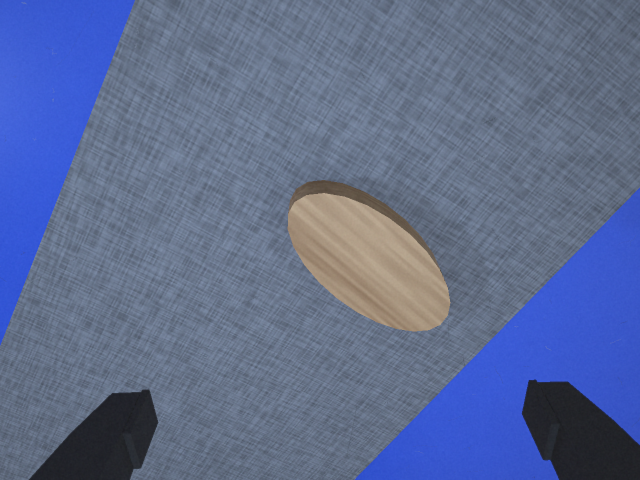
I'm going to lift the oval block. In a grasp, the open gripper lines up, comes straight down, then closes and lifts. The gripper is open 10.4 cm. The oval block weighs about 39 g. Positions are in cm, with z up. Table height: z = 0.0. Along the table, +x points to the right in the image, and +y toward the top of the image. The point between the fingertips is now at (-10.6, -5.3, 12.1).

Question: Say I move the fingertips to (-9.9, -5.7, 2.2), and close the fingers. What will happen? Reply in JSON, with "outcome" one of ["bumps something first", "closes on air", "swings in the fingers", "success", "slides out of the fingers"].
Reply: {"outcome": "closes on air"}

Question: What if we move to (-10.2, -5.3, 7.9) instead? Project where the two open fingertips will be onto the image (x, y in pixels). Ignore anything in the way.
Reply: (199, 316) and (491, 308)

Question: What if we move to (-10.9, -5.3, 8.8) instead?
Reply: (174, 332) and (479, 323)
